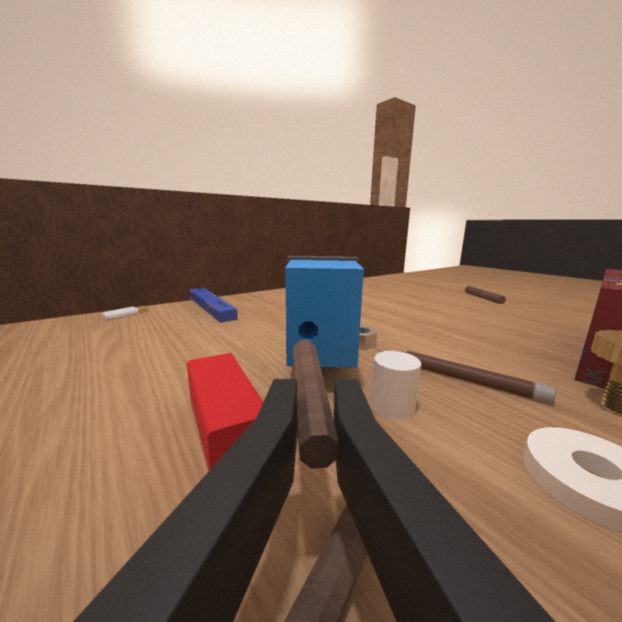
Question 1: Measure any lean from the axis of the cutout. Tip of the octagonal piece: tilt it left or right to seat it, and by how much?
Right by 6°
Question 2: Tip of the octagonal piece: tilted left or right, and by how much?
Left by 6°
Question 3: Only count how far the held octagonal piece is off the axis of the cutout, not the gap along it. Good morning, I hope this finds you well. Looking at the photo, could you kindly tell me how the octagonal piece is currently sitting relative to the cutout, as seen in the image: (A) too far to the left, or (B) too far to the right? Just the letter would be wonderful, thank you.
A
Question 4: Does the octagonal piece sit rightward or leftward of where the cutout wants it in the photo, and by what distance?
Leftward, 1 mm
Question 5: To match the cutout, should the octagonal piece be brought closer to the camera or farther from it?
Closer
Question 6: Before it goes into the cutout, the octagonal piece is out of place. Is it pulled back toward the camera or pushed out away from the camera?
Pushed out
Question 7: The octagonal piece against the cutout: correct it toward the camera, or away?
toward the camera
